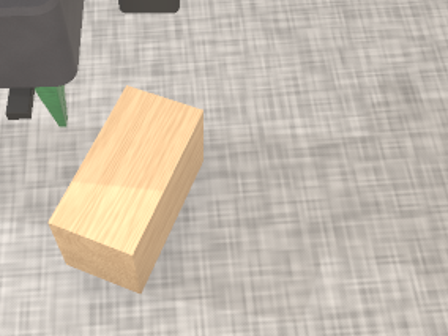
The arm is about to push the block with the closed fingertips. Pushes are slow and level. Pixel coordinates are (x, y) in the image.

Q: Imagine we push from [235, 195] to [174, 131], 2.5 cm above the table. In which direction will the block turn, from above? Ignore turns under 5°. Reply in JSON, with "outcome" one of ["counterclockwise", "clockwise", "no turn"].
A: {"outcome": "counterclockwise"}
